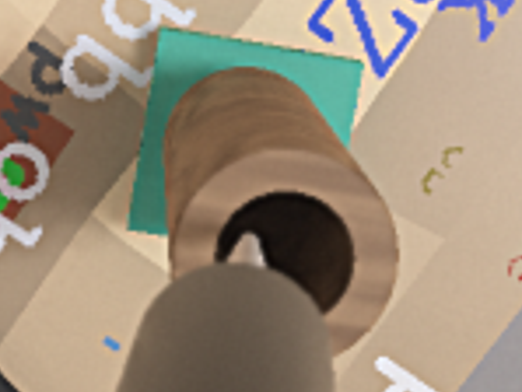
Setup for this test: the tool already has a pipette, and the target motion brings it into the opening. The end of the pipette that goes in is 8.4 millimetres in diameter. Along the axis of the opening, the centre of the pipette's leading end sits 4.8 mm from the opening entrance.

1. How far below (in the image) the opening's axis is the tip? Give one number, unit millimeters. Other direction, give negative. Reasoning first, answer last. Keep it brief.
Tip at [249, 241], opening at [284, 260]
Gap along the axis ≈ 4.8 mm
Pushed straight in, it lands at [246, 231]
Its miss has a component of 28.5 px toward the top of the picture
Scale that way ≈ 9.51 px/mm
Offset = 28.5 / 9.51 = 3.0 mm
Answer: -3.0
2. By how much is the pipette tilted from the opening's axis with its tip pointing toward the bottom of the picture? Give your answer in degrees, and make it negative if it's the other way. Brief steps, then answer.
Tip at [249, 241]
30 mm back along its center line: [238, 319]
If it were straight, that would be at [270, 318]
The difference has a component of 1.4 px toward the bottom of the picture
At about 11.73 px/mm, that's 1.4 / 11.73 = 0.1 mm
Its rear end leans asin(0.1 / 30) = 0° that way
Answer: 0
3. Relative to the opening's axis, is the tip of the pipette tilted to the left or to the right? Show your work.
Tip at [249, 241]
30 mm back along its center line: [238, 319]
If it were straight, that would be at [270, 318]
The difference has a component of 32.0 px to the left
At about 12.13 px/mm, that's 32.0 / 12.13 = 2.6 mm
Its rear end leans asin(2.6 / 30) = 5° that way, so its tip points to the right
Answer: Right
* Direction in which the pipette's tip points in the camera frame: [0.07, -0.24, 0.97]
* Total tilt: 5°
